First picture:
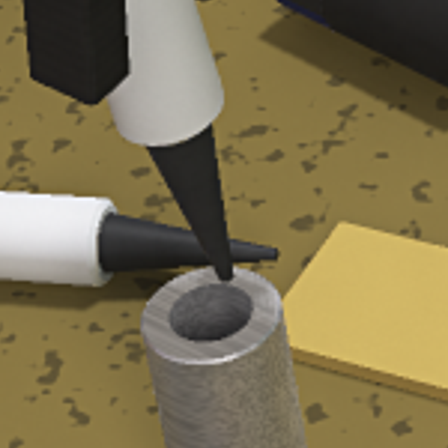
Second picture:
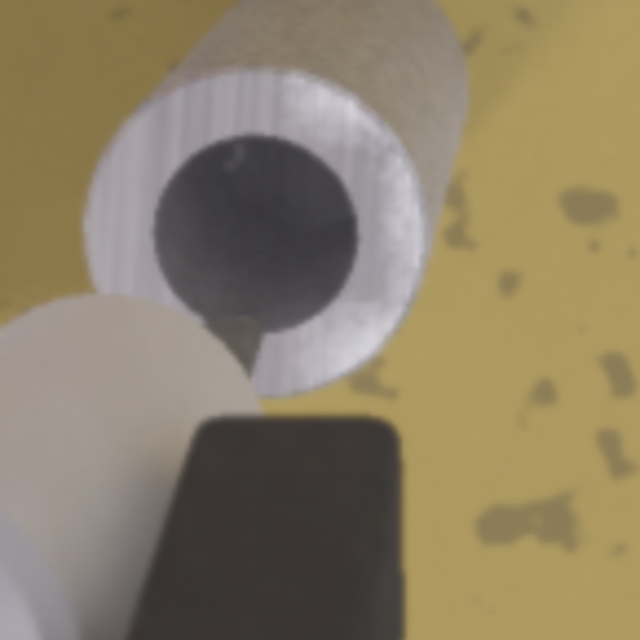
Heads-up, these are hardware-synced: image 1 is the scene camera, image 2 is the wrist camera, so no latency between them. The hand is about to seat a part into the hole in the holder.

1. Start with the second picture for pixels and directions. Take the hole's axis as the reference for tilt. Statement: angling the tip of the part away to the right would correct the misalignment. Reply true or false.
false
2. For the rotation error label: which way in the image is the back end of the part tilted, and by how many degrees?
Left, 4.5°
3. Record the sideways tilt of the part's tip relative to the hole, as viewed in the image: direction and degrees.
Right, 4.5°
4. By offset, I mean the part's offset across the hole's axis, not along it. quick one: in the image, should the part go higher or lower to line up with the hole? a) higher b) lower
a
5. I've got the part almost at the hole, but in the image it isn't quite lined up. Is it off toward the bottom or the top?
bottom
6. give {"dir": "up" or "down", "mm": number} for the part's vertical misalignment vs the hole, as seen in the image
{"dir": "down", "mm": 4}
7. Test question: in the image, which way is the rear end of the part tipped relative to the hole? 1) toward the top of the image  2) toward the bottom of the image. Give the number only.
1
